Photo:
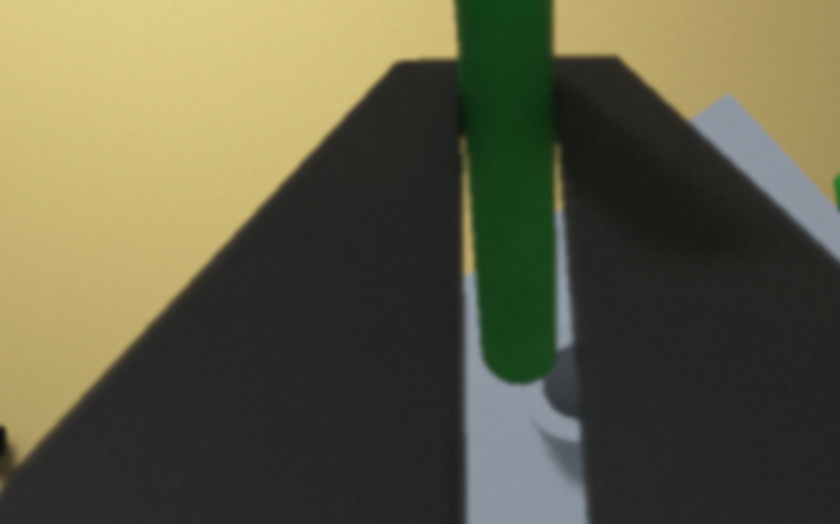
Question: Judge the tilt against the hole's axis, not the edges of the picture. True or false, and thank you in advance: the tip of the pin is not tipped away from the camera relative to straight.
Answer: False

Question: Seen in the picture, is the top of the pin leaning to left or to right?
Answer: right

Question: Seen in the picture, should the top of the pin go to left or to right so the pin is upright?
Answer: left

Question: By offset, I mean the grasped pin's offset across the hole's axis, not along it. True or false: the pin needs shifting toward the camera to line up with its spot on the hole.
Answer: False

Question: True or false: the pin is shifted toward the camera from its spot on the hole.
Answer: True

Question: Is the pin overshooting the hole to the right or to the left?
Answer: left

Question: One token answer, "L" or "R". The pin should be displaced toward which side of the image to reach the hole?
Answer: R

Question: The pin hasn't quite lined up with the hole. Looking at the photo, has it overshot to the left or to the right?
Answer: It has overshot to the left.
